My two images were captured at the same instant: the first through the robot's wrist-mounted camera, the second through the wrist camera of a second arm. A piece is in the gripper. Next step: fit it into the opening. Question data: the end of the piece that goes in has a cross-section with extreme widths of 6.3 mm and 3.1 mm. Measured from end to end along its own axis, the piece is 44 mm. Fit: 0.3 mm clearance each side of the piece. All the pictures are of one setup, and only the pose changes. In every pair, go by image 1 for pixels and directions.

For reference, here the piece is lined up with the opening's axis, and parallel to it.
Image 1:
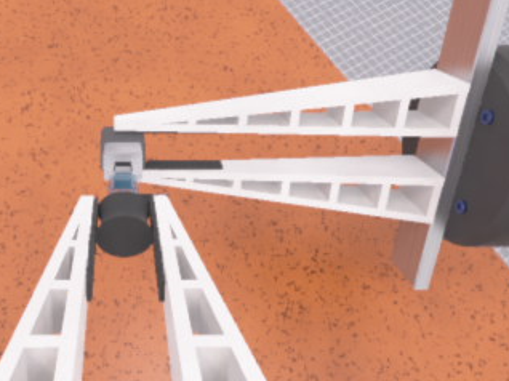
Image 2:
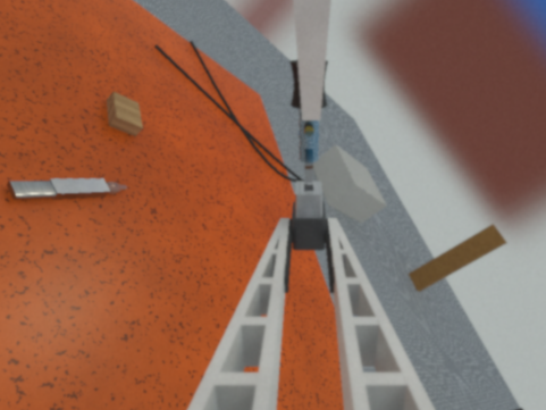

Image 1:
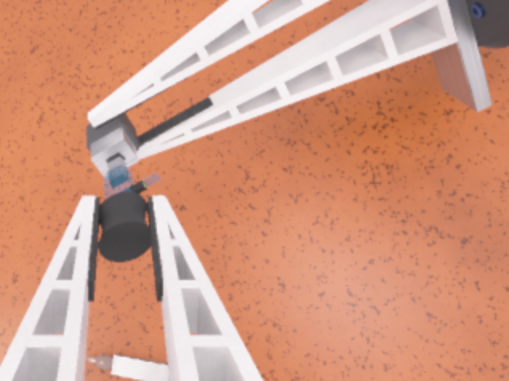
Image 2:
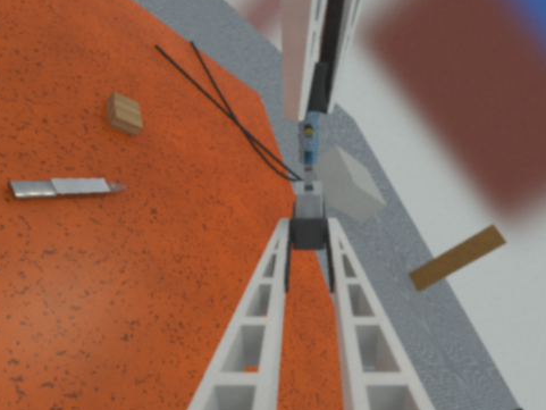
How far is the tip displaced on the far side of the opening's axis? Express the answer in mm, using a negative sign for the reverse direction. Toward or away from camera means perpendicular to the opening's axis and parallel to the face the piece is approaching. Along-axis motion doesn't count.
0.0
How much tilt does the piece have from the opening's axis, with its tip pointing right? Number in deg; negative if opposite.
0
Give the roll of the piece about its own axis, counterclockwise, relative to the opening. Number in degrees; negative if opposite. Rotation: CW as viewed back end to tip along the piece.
0
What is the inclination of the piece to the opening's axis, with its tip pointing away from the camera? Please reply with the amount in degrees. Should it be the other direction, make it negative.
0
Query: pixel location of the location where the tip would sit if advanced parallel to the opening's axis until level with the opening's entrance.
x=115, y=159

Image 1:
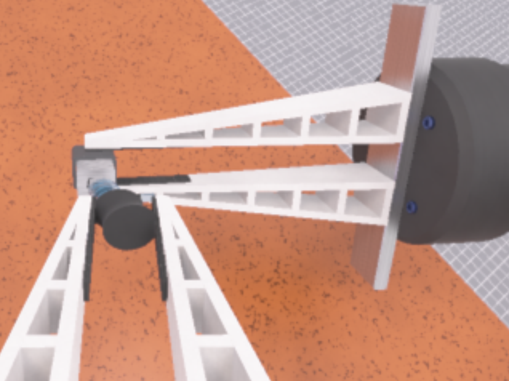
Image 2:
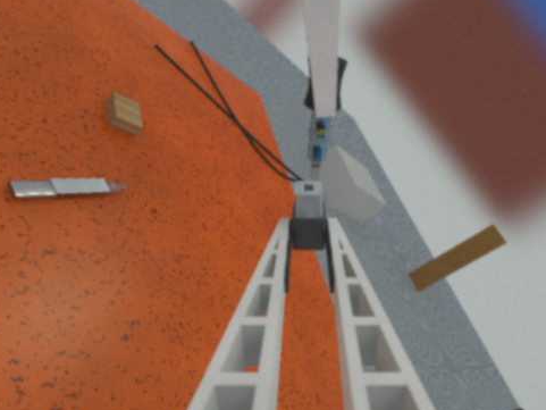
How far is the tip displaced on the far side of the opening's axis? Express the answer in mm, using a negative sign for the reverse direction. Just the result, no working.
-2.1
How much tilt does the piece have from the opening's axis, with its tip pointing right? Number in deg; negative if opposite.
-9
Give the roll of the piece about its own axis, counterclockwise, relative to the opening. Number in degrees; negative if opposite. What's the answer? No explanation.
0
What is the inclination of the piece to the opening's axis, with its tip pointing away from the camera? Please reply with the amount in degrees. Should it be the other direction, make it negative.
+4
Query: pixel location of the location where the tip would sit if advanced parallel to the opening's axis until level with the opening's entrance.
x=96, y=176

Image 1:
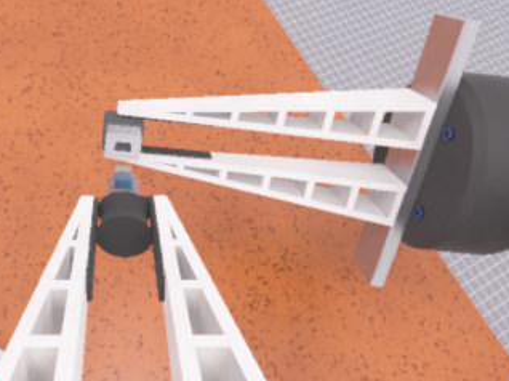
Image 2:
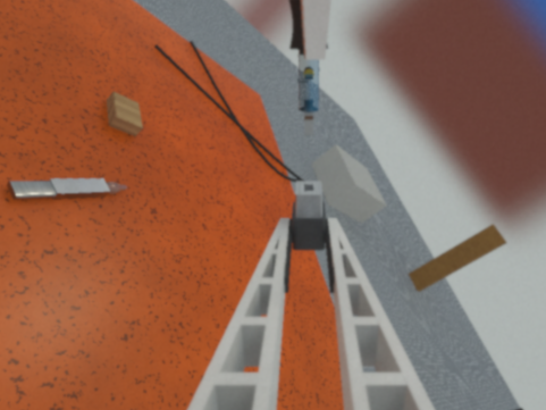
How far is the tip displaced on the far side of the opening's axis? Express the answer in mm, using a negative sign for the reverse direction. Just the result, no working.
+0.1
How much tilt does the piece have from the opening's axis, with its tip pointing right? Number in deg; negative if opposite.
0
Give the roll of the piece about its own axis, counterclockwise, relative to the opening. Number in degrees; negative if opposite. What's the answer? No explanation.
0
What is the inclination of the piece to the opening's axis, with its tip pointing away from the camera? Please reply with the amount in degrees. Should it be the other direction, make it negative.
0
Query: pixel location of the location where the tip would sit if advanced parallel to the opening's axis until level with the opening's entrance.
x=122, y=147

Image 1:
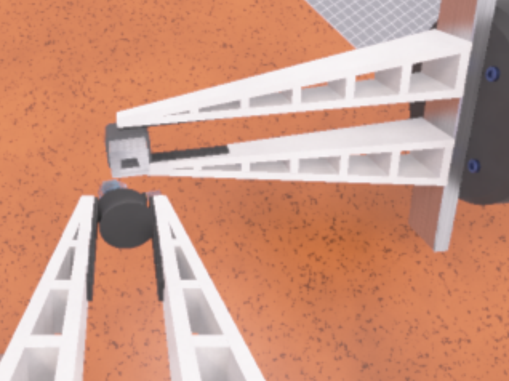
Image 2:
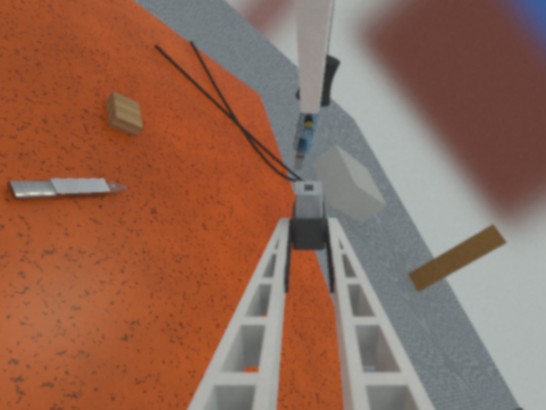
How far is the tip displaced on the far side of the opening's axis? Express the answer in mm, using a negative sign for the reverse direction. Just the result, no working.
+5.2
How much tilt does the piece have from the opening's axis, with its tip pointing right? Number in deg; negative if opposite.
-7
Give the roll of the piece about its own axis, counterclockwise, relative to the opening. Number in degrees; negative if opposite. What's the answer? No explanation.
0
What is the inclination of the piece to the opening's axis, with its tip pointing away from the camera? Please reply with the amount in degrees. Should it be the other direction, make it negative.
+13
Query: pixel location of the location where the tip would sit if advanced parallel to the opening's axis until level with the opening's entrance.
x=109, y=177
